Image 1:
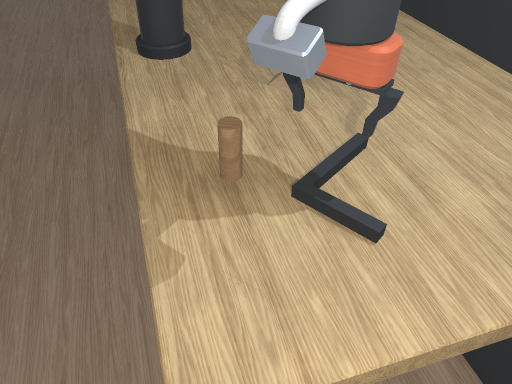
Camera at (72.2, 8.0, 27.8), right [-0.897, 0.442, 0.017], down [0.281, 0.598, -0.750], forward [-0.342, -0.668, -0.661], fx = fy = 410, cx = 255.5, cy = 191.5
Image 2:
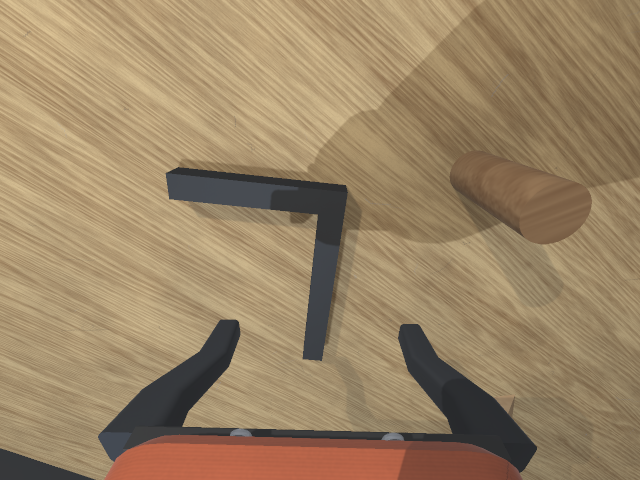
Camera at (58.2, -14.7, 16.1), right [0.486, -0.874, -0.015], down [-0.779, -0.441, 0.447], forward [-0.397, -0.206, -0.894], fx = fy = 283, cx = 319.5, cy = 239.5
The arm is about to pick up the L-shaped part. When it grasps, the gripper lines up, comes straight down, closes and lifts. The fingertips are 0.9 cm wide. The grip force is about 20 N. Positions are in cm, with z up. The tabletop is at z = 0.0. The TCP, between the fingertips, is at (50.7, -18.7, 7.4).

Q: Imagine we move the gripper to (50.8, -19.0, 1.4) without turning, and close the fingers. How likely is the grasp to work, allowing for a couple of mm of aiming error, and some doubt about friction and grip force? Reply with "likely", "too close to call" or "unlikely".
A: too close to call
